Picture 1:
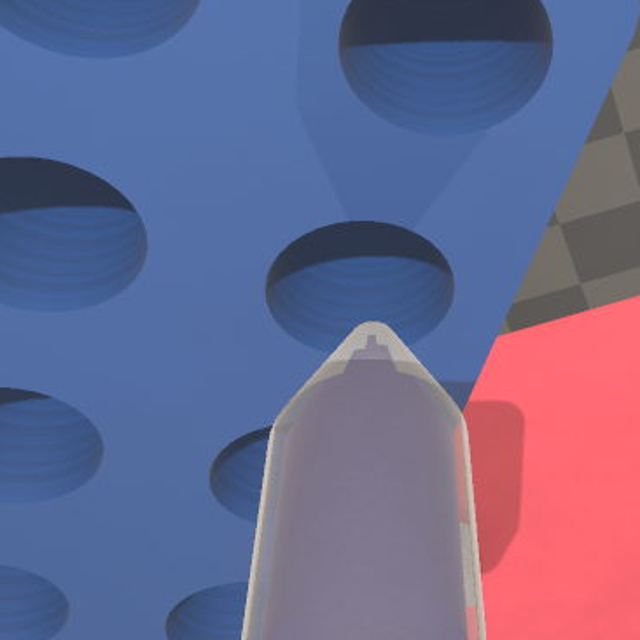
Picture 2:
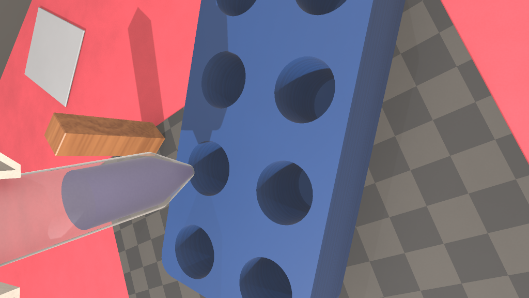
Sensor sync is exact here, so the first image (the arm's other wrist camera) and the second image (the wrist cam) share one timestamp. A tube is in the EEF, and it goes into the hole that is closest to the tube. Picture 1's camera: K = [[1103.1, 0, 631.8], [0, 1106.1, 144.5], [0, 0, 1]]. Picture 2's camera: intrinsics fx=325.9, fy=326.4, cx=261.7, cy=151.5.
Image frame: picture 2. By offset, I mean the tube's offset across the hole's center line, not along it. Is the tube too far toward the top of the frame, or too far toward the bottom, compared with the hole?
Too far toward the bottom
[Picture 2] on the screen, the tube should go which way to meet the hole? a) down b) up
b
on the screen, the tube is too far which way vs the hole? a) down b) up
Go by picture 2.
a
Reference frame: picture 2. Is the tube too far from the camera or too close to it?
Too far from the camera, by 2 mm.
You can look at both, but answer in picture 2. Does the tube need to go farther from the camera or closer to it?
Closer to the camera, by 2 mm.
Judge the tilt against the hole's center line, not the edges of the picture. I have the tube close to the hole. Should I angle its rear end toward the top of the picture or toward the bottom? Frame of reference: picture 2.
Top
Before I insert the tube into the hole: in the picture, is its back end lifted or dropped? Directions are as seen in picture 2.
Dropped
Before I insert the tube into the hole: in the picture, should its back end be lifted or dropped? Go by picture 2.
Lifted
